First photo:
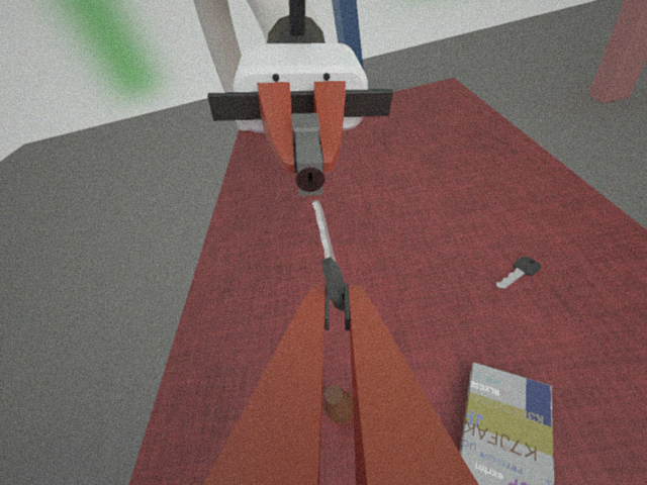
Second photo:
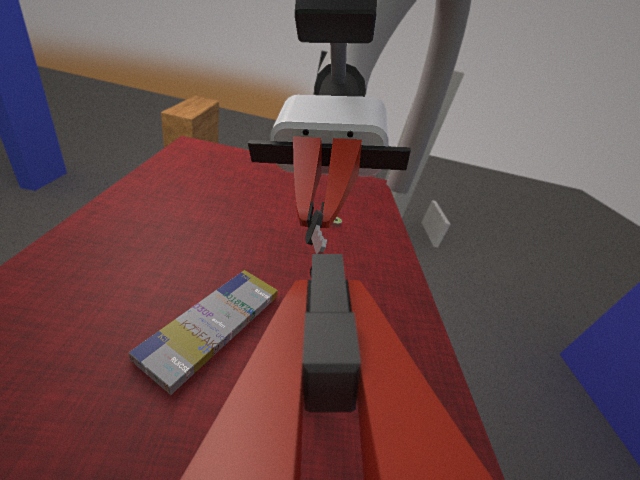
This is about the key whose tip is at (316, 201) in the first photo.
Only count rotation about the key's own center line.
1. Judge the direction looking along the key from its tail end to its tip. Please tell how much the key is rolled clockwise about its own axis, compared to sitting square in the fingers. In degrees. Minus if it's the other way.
-19
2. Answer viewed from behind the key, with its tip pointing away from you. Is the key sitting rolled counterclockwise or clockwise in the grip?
counterclockwise
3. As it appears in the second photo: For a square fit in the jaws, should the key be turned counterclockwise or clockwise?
counterclockwise
